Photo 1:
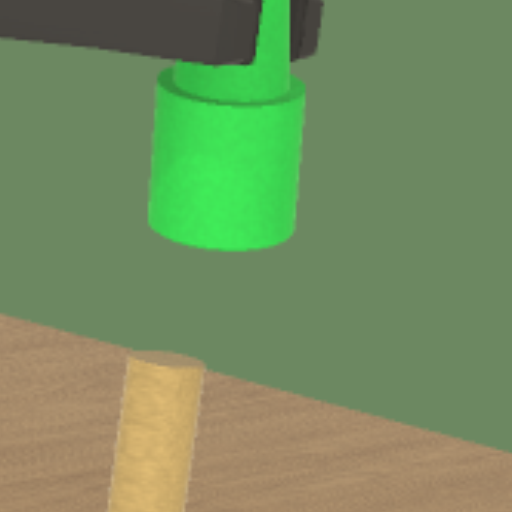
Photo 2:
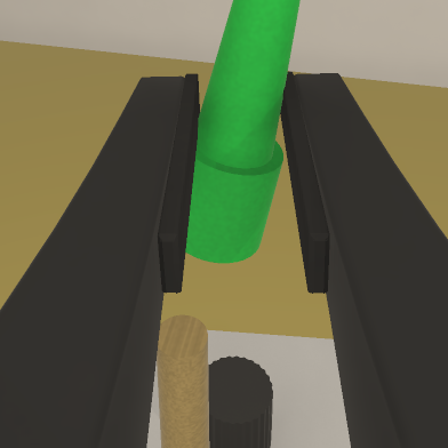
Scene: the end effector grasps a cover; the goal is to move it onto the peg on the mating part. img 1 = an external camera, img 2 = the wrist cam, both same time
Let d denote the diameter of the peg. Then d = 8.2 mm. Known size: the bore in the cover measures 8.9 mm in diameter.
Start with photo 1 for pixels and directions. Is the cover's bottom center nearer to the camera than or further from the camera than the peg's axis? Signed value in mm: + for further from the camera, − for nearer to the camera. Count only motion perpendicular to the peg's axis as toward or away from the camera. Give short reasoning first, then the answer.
Photo 1: bottom at (220, 226), peg at (167, 359)
Photo 2: bottom at (212, 229), peg at (181, 335)
Let g be the gap along the axis, d the offset away from photo 1's camera, and s the offset to the right in photo 1
s ≈ 3.6 mm
In photo 1 it looks 14.3 mm out along the axis: 0.98 g + 0.19 d = 14.3
In photo 2 it looks 5.4 mm across the axis (right is positive): -0.97 d - 0.23 s = 5.4
Solving: g = 15.8 mm, d = -6.4 mm
So: -6.4
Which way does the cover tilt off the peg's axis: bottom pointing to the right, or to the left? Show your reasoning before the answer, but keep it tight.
Bottom at (220, 226)
10 mm back along its center line: (227, 133)
If it were straight, that would be at (234, 130)
The difference has a component of 6.2 px to the left
At about 9.76 px/mm, that's 6.2 / 9.76 = 0.6 mm
Its top leans asin(0.6 / 10) = 3° that way, so its bottom points to the right
So: Right
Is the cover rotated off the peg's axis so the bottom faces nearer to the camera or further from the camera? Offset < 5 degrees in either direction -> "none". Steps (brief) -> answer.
If it were straight, the cover would be seen about 81° from end-on
It's seen about 70° from end-on
Its top leans 81 - 70 = 11° nearer to the camera, so its bottom points further from the camera
So: Further
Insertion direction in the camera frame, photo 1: [-0.14, 0.97, 0.19]
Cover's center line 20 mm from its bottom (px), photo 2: (239, 117)
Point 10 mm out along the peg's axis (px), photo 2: (179, 284)
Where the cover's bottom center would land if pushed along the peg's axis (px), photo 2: (213, 308)
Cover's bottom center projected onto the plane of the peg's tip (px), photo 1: (199, 375)
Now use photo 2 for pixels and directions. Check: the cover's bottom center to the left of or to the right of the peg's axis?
Right
